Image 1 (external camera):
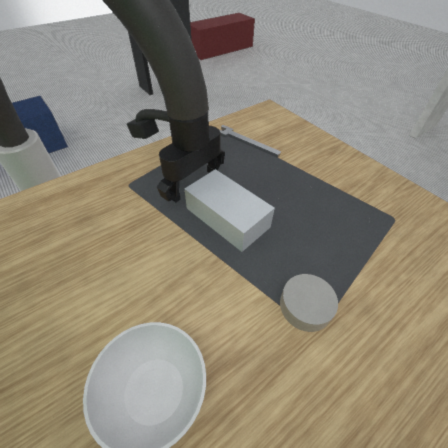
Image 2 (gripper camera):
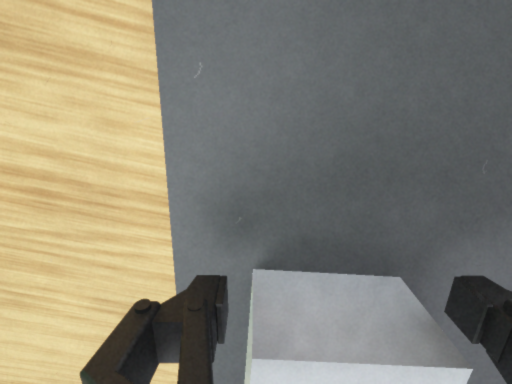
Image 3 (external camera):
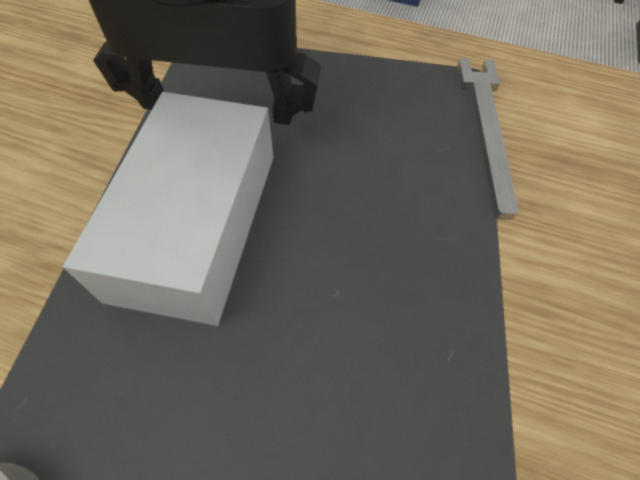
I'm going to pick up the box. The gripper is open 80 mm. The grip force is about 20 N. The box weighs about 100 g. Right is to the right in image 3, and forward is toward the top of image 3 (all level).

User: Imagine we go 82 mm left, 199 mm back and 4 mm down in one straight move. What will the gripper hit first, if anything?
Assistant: The box
